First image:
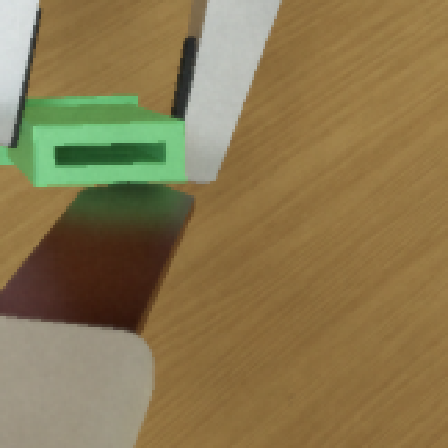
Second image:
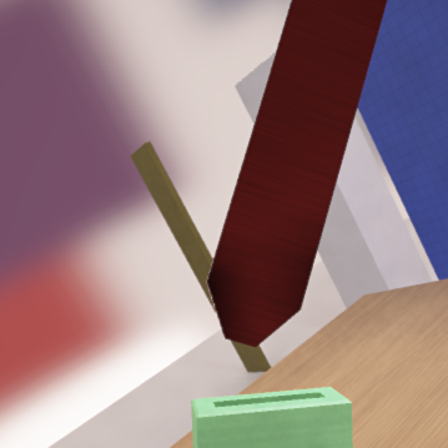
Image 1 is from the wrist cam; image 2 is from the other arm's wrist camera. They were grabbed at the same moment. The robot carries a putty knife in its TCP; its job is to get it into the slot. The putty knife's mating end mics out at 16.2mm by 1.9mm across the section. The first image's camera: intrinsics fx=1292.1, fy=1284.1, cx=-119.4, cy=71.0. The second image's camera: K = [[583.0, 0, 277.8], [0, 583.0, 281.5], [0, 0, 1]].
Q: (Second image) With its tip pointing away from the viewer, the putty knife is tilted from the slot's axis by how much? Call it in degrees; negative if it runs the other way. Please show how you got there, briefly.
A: If it were straight, the putty knife would be seen about 81° from end-on
It's seen about 90° from end-on
Its tail end leans 90 - 81 = 9° away from the viewer, so its tip points toward the viewer
=> -9
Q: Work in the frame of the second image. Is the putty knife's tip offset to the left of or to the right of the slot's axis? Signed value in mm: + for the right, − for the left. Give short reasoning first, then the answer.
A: Tip at (240, 343), slot at (269, 399)
Gap along the axis ≈ 8.6 mm
Pushed straight in, it lands at (241, 395)
Its miss has a component of 27.5 px to the left
Scale that way ≈ 6.2 px/mm
Offset = 27.5 / 6.2 = 4.4 mm
=> -4.4
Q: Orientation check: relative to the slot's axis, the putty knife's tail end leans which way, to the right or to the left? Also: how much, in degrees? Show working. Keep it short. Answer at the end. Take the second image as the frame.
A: Tip at (240, 343)
50 mm back along its center line: (321, 64)
If it were straight, that would be at (228, 30)
The difference has a component of 93.9 px to the right
At about 6.02 px/mm, that's 93.9 / 6.02 = 15.6 mm
Its tail end leans asin(15.6 / 50) = 18° that way, so its tip points to the left
=> Right, 18°
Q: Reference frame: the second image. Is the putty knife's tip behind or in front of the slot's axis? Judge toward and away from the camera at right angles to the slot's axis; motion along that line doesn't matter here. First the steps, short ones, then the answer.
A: Tip at (240, 343), slot at (269, 399)
Gap along the axis ≈ 8.6 mm
Pushed straight in, it lands at (241, 395)
Its miss has a component of 5.3 px away from the viewer
Scale that way ≈ 1.57 px/mm
Offset = 5.3 / 1.57 = 3.4 mm
=> Behind
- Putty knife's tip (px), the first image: (145, 186)
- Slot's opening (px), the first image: (110, 154)
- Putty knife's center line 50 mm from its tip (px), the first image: (84, 285)
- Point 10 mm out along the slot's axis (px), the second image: (267, 336)
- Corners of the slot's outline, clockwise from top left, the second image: (212, 401), (319, 392), (326, 397), (215, 407)
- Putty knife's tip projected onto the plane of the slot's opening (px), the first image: (134, 179)
